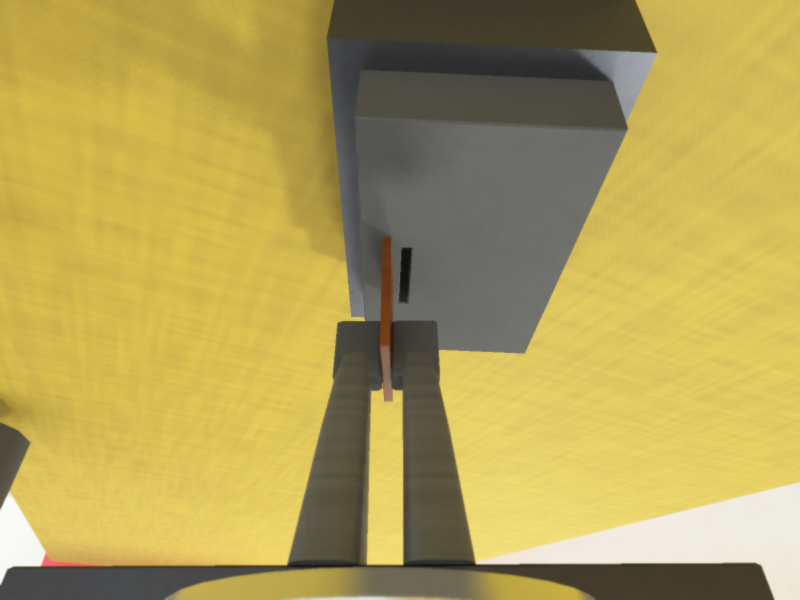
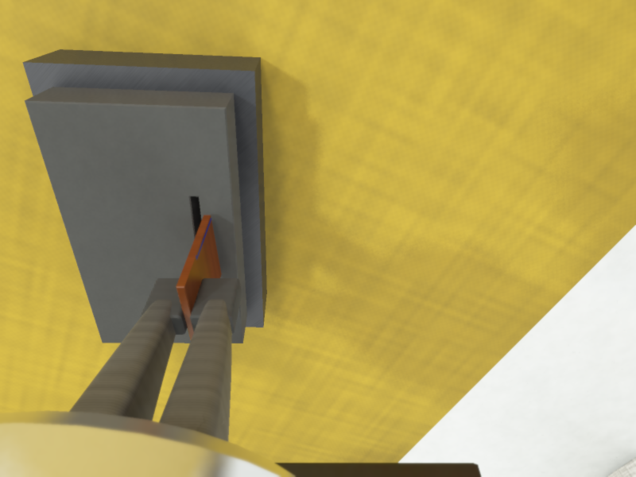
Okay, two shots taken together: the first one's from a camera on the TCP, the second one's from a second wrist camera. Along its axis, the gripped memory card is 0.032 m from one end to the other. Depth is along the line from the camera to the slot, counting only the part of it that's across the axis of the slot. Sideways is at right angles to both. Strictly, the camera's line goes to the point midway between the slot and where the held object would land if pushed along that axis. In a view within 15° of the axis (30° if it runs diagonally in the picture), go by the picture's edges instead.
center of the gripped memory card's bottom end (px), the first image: (388, 269)
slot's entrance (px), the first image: (404, 277)
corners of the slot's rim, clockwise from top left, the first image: (401, 248), (411, 248), (407, 303), (398, 302)
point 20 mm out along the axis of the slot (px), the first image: (402, 342)
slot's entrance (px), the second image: (198, 231)
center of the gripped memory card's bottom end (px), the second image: (213, 245)
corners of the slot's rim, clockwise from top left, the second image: (190, 196), (198, 197), (206, 262), (198, 262)
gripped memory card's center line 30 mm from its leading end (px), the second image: (190, 315)
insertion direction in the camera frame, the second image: [-0.04, -0.54, 0.84]
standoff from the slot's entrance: 1.0 mm
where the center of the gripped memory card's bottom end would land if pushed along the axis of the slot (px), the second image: (213, 244)
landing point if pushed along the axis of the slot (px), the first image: (388, 266)
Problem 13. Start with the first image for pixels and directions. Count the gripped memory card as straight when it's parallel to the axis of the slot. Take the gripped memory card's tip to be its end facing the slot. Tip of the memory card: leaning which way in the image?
Left
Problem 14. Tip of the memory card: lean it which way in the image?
Right
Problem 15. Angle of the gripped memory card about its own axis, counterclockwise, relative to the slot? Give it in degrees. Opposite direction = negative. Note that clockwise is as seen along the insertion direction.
2.6
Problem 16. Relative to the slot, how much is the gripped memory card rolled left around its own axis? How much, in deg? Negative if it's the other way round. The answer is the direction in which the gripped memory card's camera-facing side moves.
2.6
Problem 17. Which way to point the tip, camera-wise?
Toward the camera.
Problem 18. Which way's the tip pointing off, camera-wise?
Away from the camera.
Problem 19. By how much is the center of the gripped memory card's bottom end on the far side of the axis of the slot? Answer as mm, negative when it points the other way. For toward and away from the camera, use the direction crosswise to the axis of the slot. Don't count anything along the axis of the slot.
-4.6
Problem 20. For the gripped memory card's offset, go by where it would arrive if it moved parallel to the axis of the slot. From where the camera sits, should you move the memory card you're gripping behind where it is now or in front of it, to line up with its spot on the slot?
Behind
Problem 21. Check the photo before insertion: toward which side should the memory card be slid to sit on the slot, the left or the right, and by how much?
The right, 4.4 mm
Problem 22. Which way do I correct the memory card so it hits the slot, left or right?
right
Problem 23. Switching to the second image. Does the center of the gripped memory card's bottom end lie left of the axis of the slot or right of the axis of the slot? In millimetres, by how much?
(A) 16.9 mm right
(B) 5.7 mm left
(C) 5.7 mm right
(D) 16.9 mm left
C
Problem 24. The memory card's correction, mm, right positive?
-5.7 mm
